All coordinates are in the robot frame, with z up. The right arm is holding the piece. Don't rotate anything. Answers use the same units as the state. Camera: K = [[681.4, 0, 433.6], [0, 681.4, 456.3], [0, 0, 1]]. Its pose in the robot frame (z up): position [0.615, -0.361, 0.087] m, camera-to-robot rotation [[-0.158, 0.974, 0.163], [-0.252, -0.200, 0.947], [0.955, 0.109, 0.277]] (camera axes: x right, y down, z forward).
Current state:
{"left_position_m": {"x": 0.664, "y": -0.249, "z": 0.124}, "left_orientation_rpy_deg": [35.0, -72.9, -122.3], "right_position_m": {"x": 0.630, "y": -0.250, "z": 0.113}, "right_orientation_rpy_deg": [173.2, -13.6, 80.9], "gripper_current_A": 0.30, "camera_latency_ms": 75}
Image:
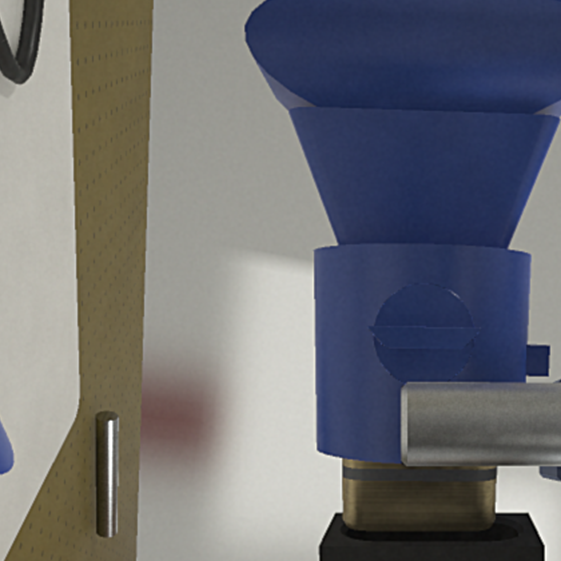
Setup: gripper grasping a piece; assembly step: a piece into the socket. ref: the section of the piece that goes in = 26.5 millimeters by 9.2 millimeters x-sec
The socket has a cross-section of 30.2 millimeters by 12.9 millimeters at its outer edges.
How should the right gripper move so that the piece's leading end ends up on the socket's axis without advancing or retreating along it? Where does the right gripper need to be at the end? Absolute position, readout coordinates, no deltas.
{"x": 0.630, "y": -0.250, "z": 0.115}
